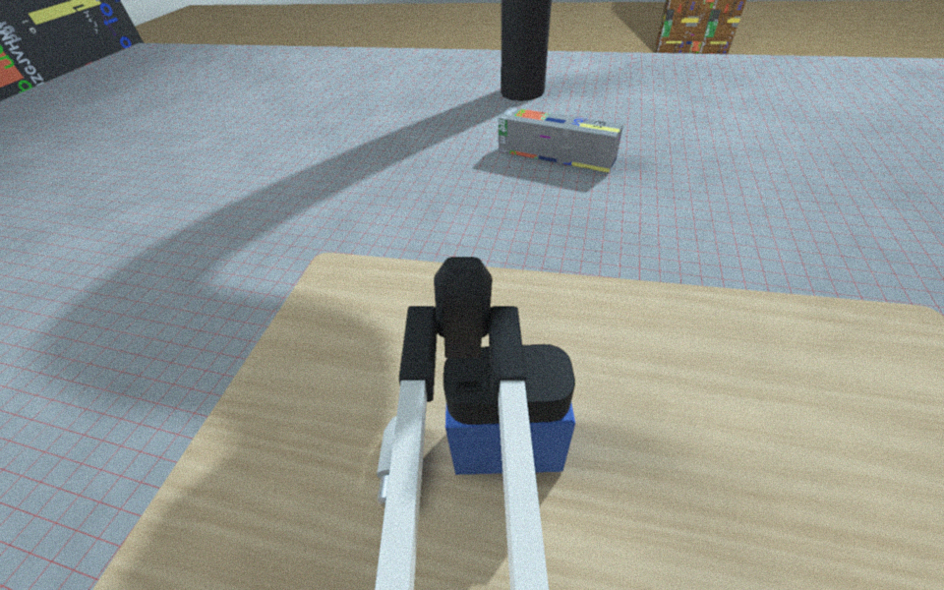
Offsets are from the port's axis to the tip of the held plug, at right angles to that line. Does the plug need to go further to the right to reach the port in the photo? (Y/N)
Y

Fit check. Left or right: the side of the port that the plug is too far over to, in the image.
Left

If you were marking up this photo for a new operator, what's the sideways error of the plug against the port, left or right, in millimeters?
Left, 1.6 mm

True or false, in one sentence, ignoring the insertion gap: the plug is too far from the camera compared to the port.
False, it is not too far from the camera.

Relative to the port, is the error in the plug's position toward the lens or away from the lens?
Toward the lens

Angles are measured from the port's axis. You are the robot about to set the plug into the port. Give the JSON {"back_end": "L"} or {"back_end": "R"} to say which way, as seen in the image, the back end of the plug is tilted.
{"back_end": "R"}

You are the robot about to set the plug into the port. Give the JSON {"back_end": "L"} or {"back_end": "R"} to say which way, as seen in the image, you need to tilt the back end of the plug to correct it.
{"back_end": "L"}
